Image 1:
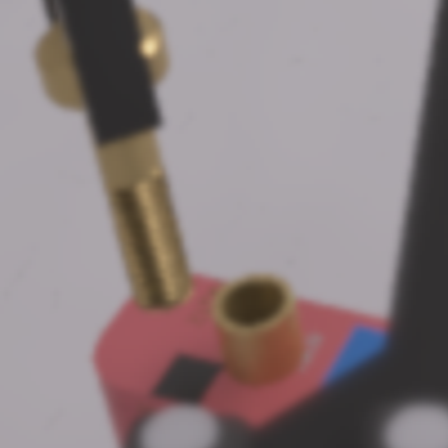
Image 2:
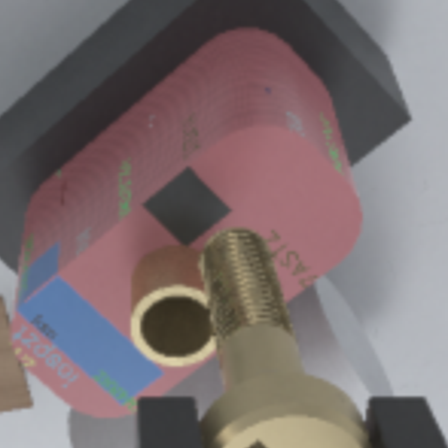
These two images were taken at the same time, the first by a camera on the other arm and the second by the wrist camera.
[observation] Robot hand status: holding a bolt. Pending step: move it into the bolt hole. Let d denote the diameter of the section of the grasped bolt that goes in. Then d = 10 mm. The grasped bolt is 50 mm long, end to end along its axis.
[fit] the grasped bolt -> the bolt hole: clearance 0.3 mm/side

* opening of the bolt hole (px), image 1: [253, 302]
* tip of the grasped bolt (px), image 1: [164, 292]
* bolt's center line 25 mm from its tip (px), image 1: [132, 170]
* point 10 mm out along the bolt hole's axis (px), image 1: [243, 257]
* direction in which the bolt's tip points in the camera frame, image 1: [0.09, 0.86, 0.51]
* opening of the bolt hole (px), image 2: [177, 326]
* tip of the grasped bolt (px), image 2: [235, 257]
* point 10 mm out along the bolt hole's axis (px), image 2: [178, 364]
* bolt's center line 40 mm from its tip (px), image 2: [275, 425]
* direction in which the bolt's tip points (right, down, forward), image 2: [0.00, -0.53, 0.85]
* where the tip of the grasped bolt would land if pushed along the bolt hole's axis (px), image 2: [234, 250]
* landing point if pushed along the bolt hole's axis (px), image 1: [166, 301]

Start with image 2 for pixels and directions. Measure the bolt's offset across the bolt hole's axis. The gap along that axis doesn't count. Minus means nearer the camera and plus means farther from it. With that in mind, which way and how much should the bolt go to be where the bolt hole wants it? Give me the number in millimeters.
+11.5 mm

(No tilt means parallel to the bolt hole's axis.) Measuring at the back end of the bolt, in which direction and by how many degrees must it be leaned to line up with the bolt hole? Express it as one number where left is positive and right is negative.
+3°
